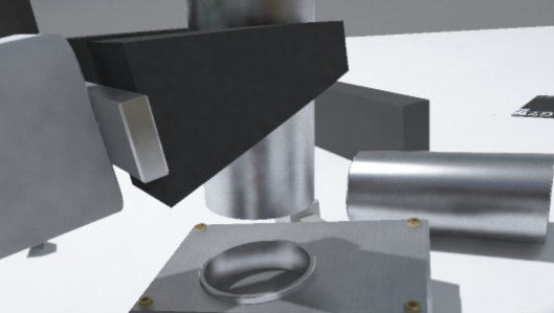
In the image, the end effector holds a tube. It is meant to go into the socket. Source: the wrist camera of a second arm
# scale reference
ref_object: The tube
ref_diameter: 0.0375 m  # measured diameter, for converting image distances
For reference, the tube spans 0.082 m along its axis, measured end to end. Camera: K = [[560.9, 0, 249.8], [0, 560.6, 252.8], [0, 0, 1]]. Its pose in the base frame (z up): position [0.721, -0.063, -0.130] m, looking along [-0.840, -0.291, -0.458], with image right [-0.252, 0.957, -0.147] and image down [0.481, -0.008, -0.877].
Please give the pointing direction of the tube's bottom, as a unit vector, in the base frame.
[0.04, -0.09, -1.00]
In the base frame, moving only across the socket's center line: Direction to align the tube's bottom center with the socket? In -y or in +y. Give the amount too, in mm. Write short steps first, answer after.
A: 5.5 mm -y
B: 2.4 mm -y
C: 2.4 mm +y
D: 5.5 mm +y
Move right ≈ -4.6 mm, along [-0.31, 0.95, 0.00]
Move away from the camera ≈ -6.4 mm, along [-0.95, -0.31, 0.00]
y: -4.6 × 0.95 + -6.4 × -0.31 = -2.4 mm
=> B
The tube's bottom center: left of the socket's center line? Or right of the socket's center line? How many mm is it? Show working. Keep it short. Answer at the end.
Bottom at (259, 198), socket at (256, 265)
Gap along the axis ≈ 22.2 mm
Pushed straight in, it lands at (268, 255)
Its miss has a component of 13.0 px right
Scale that way ≈ 2.82 px/mm
Offset = 13.0 / 2.82 = 4.6 mm
=> Right, 4.6 mm
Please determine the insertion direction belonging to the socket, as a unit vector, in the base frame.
[0.00, 0.00, -1.00]
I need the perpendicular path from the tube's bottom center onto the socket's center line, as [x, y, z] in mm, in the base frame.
[7.5, -2.4, 0.0]
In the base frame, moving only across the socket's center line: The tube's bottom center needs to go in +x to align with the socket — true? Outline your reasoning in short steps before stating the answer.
Move right ≈ -4.6 mm, along [-0.31, 0.95, 0.00]
Move away from the camera ≈ -6.4 mm, along [-0.95, -0.31, 0.00]
x: -4.6 × -0.31 + -6.4 × -0.95 = 7.5 mm
=> Yes
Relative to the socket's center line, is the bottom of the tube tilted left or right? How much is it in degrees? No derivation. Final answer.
Left, 5 deg
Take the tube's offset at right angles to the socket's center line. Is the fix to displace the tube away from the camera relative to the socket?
No
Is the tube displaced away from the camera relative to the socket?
Yes
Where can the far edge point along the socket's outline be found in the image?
(253, 241)
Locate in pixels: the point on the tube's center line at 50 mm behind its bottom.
(251, 42)
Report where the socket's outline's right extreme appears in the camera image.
(309, 257)
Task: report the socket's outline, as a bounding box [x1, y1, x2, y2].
[203, 240, 310, 294]
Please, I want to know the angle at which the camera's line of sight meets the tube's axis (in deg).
69 deg
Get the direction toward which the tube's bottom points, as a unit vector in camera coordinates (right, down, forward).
[0.05, 0.89, 0.45]
